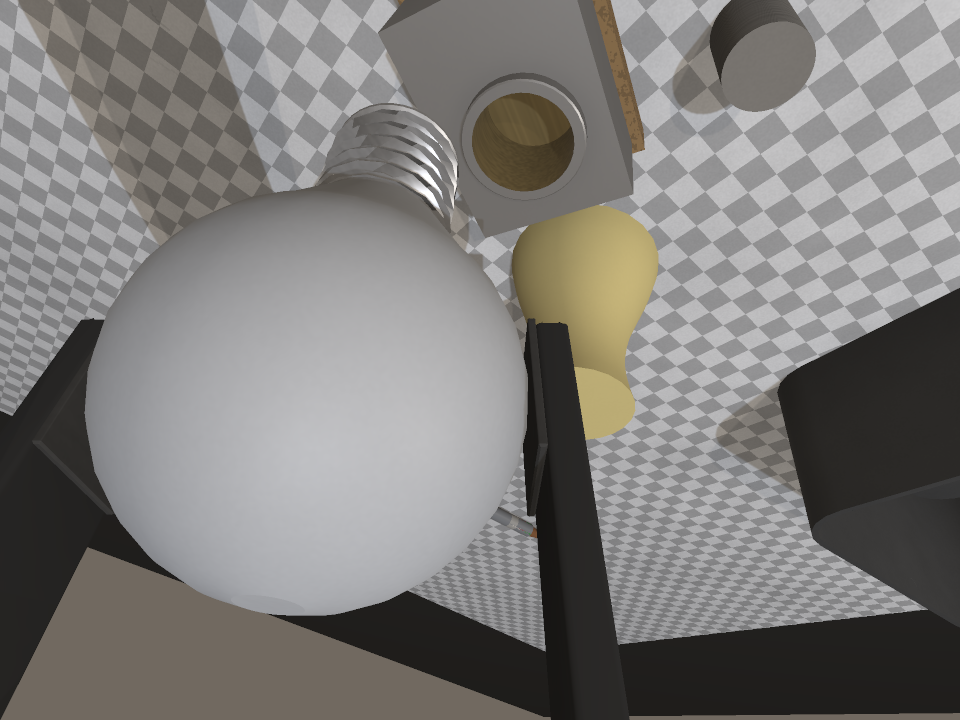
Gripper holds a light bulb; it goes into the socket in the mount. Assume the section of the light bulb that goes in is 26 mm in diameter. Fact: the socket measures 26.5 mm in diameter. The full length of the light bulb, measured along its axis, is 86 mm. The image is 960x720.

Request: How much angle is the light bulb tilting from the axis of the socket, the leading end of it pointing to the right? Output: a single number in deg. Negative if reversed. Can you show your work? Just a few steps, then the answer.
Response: Leading end at (398, 161)
50 mm back along its center line: (343, 350)
If it were straight, that would be at (308, 335)
The difference has a component of 37.2 px to the right
At about 7.05 px/mm, that's 37.2 / 7.05 = 5.3 mm
Its rear end leans asin(5.3 / 50) = 6° that way, so its leading end points to the left
=> -6
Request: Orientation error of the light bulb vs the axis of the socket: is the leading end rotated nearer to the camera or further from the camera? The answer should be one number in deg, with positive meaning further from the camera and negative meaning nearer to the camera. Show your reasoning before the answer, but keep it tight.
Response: If it were straight, the light bulb would be seen about 33° from end-on
It's seen about 34° from end-on
Its rear end leans 34 - 33 = 1° further from the camera, so its leading end points nearer to the camera
=> -1
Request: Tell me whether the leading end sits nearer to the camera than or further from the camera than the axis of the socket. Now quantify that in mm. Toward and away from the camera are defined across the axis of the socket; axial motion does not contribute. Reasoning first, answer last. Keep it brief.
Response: Leading end at (398, 161), socket at (522, 145)
Gap along the axis ≈ 34.7 mm
Pushed straight in, it lands at (435, 90)
Its miss has a component of 15.9 px nearer to the camera
Scale that way ≈ 3.84 px/mm
Offset = 15.9 / 3.84 = 4.1 mm
=> 4.1 mm nearer
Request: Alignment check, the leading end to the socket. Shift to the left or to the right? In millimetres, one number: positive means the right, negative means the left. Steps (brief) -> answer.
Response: Leading end at (398, 161), socket at (522, 145)
Gap along the axis ≈ 34.7 mm
Pushed straight in, it lands at (435, 90)
Its miss has a component of 100.7 px to the left
Scale that way ≈ 4.03 px/mm
Offset = 100.7 / 4.03 = 25.0 mm
=> 25.0
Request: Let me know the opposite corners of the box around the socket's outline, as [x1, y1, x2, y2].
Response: [472, 92, 574, 191]
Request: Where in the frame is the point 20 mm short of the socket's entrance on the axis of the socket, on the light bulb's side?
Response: (512, 186)
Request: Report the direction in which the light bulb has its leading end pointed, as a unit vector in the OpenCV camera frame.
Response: [0.07, -0.78, 0.62]
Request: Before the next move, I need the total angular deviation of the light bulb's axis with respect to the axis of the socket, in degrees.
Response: 6
